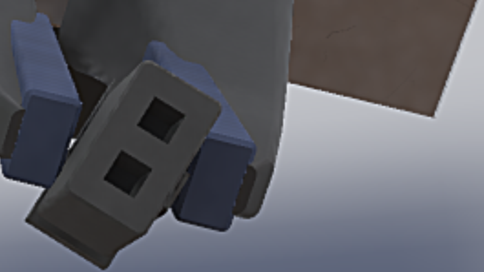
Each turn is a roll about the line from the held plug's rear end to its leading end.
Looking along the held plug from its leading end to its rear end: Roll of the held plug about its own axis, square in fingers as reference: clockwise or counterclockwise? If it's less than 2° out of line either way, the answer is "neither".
clockwise
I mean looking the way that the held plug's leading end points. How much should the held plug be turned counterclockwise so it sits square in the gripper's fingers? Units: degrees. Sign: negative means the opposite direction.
-19
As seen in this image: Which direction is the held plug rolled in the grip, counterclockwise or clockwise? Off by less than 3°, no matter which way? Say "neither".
clockwise
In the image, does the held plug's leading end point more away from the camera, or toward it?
toward
